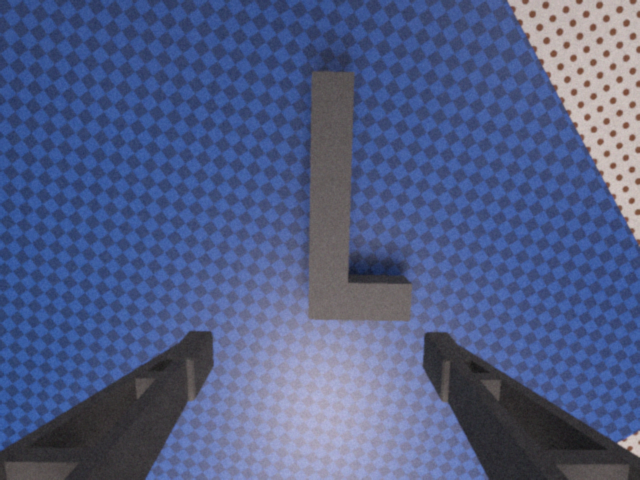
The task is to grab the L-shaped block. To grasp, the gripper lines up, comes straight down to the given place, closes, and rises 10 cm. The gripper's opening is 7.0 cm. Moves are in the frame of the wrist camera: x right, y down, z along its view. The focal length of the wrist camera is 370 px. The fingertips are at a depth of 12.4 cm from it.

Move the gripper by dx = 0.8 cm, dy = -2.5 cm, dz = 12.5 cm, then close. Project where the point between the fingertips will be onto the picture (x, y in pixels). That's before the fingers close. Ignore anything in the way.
(331, 258)

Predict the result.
The fingers miss it, and close on air.
